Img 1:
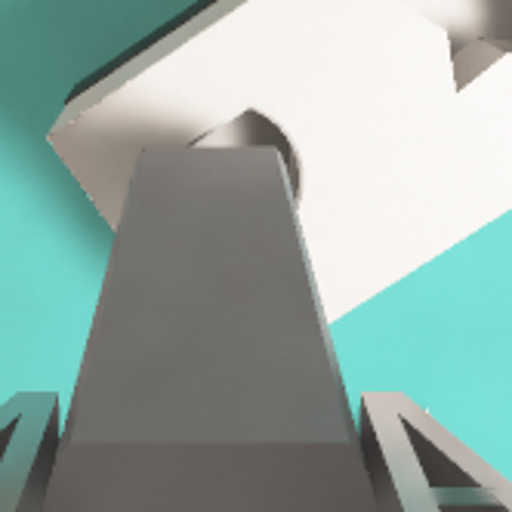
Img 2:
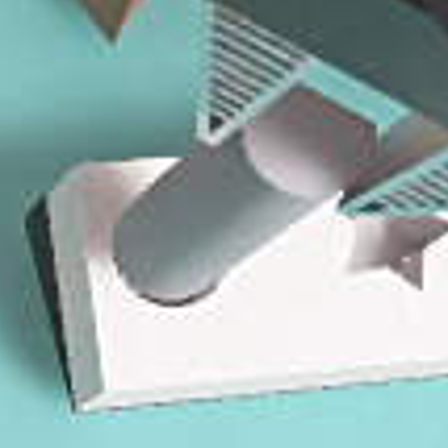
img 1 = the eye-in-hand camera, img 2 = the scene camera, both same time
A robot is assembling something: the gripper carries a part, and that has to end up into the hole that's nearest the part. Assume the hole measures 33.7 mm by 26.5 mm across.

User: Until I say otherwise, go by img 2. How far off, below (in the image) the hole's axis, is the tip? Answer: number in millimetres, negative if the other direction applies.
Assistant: -0.5

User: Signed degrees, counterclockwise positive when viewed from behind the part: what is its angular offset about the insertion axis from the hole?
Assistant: -34

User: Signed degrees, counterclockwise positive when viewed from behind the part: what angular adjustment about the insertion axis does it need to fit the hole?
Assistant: +34
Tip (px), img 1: (209, 190)
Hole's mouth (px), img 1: (221, 180)
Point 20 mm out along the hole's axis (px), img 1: (222, 206)
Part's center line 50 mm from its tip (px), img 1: (209, 268)
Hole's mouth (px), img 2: (171, 251)
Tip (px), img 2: (167, 245)
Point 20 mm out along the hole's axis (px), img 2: (189, 236)
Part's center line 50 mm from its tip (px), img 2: (215, 206)
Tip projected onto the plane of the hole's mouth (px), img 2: (162, 249)
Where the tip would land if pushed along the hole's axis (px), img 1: (209, 184)
